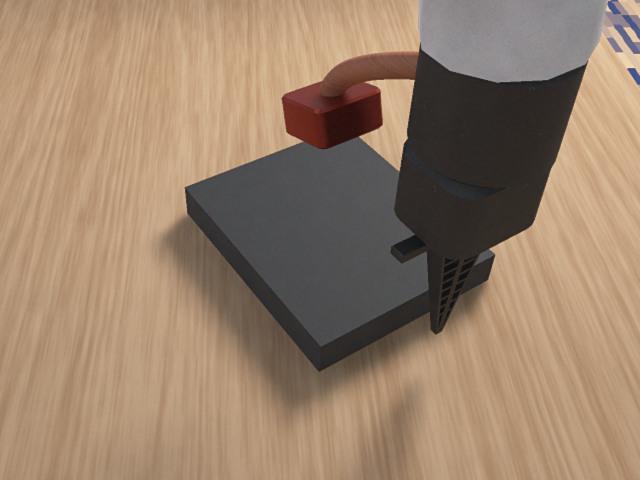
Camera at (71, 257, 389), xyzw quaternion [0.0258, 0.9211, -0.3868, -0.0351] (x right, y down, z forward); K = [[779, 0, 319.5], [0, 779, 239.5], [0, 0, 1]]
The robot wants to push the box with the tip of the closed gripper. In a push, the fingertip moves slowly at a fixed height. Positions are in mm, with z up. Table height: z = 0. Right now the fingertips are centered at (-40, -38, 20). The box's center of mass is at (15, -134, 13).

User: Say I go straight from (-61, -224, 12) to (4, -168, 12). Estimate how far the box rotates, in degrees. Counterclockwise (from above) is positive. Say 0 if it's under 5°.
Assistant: 8
